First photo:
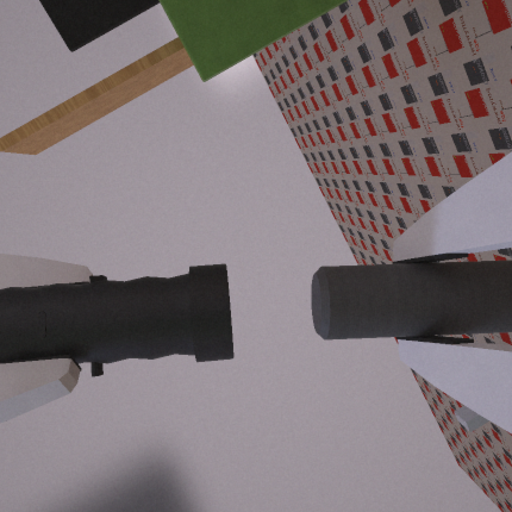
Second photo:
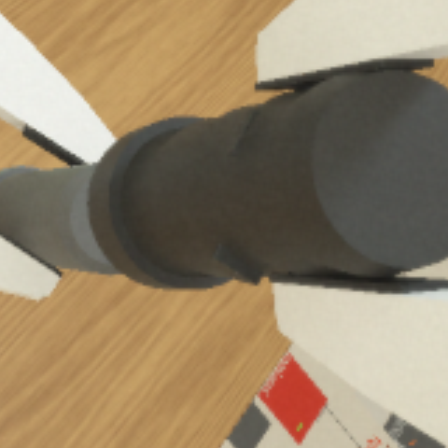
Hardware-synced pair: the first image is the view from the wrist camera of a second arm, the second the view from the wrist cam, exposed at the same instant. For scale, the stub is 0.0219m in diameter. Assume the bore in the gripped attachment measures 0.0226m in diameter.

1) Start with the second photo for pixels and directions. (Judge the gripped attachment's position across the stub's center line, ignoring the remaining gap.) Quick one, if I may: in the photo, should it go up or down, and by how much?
Down, 2.0 mm

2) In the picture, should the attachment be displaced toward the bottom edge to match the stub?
Yes

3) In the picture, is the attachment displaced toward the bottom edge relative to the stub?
No

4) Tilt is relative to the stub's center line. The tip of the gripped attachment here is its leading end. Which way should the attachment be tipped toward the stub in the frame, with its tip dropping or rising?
rising

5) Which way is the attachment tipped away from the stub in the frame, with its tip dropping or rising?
dropping
